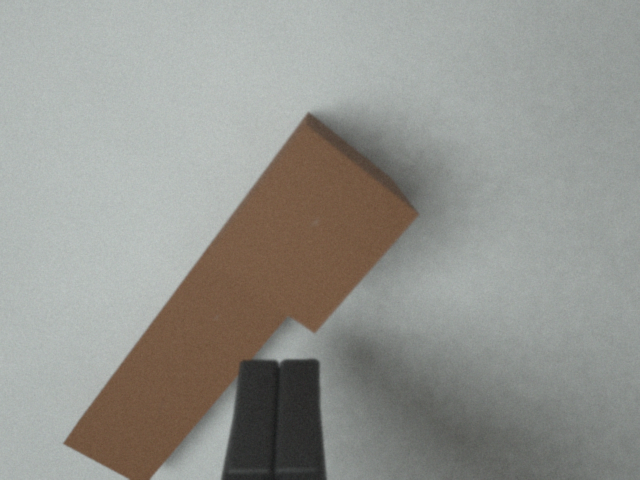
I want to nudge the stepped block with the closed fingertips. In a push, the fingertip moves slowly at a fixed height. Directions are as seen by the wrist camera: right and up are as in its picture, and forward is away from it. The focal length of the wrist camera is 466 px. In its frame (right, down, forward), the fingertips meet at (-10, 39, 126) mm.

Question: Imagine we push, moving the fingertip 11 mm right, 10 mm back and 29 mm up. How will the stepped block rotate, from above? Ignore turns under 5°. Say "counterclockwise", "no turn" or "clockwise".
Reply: counterclockwise
